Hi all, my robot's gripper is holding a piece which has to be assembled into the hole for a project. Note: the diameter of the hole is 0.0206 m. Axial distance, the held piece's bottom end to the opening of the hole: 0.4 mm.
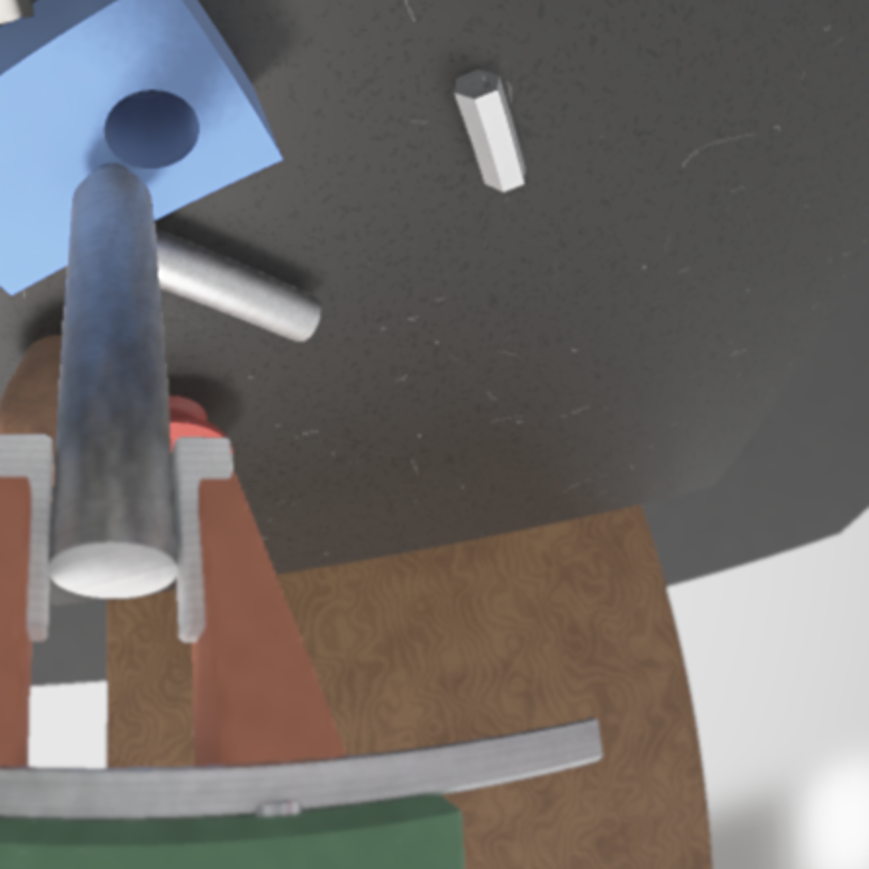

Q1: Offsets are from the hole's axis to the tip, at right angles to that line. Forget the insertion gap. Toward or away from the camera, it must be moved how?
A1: Toward the camera
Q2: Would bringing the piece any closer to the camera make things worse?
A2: No
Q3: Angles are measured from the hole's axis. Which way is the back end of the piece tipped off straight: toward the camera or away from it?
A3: The back end is tipped toward the camera.
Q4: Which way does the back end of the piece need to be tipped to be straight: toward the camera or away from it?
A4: The back end needs to be tipped away from the camera.
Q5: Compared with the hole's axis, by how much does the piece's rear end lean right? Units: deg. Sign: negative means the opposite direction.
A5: -0.6
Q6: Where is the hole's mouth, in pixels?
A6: (152,130)
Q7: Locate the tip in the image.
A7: (111,179)
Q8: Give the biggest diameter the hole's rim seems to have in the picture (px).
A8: 95 px
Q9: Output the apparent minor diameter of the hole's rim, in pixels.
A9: 79 px
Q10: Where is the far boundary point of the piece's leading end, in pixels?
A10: (113,196)
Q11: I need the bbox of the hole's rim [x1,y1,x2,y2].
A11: [104, 89, 199, 168]
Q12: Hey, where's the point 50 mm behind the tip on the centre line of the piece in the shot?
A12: (113,329)
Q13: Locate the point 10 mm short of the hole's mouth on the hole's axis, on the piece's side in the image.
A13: (155,154)
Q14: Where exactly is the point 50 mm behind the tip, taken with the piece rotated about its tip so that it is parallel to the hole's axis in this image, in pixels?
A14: (117,339)
